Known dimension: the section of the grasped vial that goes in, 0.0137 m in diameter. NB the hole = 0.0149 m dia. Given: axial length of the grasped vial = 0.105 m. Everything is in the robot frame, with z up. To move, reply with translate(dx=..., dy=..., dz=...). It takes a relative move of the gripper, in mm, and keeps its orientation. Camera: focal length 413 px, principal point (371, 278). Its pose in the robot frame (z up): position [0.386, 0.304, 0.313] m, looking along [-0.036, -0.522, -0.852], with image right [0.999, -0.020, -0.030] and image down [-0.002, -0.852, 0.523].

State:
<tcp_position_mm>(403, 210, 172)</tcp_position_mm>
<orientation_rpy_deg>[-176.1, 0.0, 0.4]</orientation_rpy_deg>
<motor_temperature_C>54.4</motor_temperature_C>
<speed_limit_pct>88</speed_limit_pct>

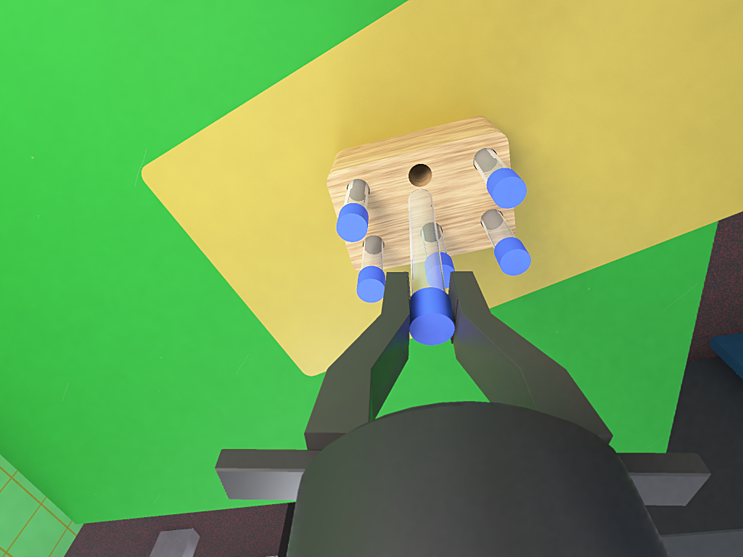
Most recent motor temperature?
54.4 C
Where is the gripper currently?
(403, 210, 172)
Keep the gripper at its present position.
translate(dx=0, dy=0, dz=0)
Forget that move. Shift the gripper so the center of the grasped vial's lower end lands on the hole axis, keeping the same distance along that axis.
translate(dx=2, dy=4, dz=0)
